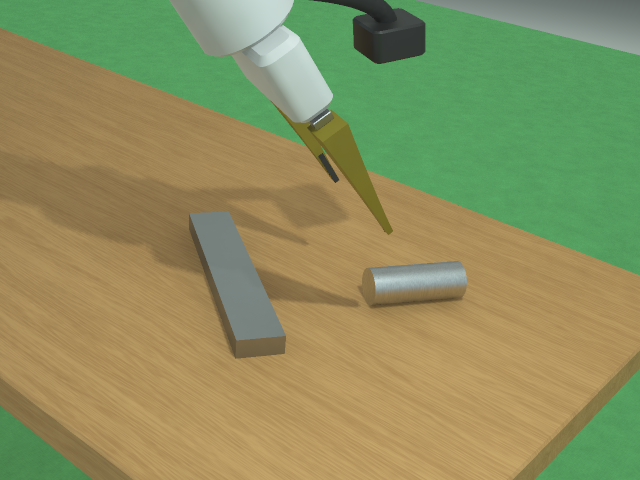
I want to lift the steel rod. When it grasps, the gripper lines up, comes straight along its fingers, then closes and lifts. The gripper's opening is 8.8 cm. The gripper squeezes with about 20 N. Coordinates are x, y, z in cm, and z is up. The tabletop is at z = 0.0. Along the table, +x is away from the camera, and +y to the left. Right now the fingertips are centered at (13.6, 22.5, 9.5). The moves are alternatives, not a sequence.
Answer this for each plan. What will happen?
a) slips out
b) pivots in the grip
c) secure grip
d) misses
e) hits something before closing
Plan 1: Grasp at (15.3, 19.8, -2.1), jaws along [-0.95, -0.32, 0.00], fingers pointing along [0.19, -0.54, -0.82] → e
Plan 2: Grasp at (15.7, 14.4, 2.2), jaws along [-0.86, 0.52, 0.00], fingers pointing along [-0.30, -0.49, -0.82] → a
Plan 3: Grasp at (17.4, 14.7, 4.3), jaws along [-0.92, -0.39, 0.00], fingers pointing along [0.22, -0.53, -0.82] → d
